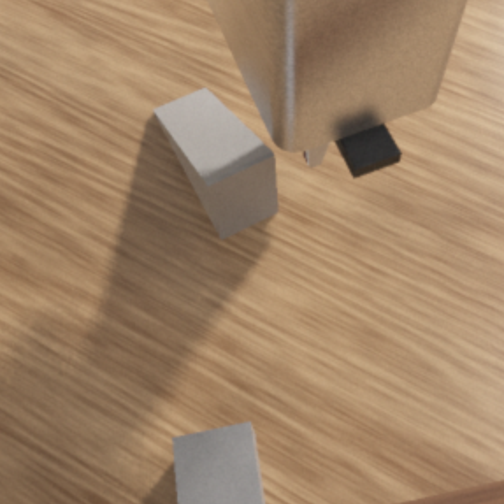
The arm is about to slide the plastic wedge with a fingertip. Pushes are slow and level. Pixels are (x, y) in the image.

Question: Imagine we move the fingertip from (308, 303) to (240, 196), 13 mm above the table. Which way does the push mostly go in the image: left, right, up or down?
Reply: up

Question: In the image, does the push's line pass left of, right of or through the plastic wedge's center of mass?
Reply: Through it

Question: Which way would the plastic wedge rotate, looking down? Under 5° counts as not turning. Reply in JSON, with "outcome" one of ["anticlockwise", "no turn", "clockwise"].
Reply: {"outcome": "no turn"}
